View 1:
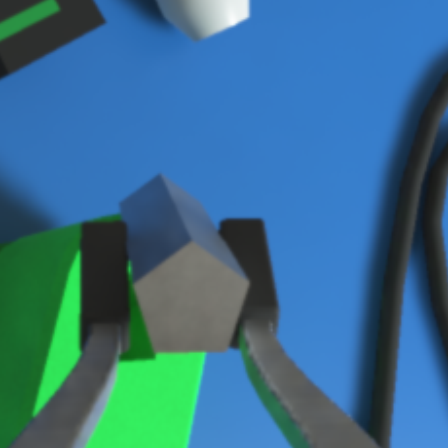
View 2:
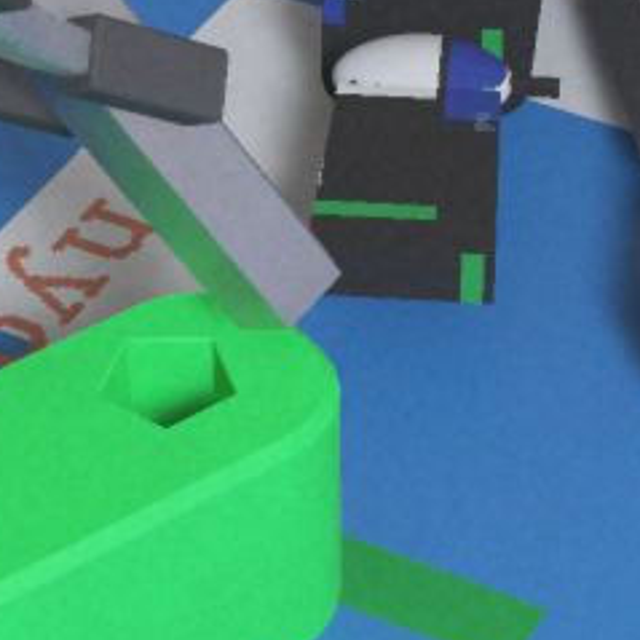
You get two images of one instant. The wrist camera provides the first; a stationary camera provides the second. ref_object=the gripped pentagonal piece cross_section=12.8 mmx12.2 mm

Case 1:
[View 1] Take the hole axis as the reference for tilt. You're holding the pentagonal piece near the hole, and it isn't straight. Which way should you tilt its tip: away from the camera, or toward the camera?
toward
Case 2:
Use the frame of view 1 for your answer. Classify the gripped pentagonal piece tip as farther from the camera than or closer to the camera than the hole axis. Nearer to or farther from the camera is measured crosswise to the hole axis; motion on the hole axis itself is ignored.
farther
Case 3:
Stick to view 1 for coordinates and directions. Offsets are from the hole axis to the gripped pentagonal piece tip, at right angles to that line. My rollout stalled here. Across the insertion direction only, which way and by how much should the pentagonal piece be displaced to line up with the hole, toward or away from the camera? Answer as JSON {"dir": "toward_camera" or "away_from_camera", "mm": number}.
{"dir": "toward_camera", "mm": 6}
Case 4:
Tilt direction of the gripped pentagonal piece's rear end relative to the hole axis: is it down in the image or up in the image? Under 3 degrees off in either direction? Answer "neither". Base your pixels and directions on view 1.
down
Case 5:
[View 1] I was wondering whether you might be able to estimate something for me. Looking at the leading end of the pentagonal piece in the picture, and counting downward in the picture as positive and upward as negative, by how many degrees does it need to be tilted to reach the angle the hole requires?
+12°
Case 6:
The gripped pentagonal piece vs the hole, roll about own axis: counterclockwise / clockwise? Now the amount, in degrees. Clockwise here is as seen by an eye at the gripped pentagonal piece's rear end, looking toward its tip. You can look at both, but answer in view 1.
2 degrees counterclockwise
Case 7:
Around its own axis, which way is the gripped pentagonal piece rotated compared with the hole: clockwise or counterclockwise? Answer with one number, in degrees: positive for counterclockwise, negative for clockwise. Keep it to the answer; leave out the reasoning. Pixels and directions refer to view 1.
2
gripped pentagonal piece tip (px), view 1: [159, 215]
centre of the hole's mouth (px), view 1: [127, 318]
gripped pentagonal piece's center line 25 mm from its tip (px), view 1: [171, 247]
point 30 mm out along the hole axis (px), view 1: [242, 304]
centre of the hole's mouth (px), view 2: [167, 377]
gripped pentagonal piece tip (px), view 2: [289, 290]
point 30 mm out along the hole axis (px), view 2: [154, 141]
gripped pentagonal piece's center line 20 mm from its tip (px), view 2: [178, 155]
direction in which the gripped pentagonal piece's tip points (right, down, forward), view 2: [0.54, 0.64, 0.55]
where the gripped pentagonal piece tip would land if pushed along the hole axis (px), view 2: [289, 315]
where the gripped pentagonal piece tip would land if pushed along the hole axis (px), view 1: [148, 218]
